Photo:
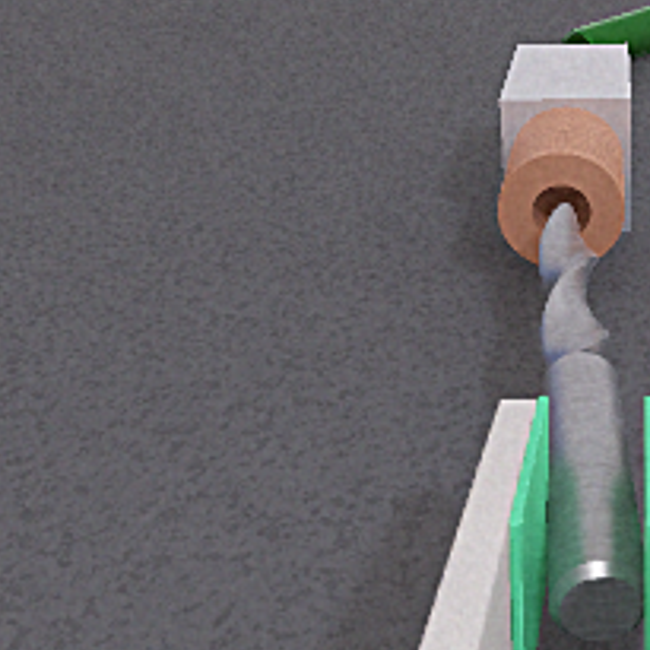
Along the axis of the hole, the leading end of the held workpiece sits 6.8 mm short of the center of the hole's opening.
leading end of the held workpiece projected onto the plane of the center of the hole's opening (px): [567, 212]
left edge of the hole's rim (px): [531, 209]
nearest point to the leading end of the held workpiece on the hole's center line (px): [559, 227]

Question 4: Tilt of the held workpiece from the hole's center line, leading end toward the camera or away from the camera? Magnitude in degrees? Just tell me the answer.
away, 1°
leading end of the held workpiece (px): [565, 228]
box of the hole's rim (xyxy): [531, 185, 590, 238]

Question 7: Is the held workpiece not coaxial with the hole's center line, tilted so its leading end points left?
yes
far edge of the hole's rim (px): [558, 238]
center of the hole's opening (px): [561, 212]
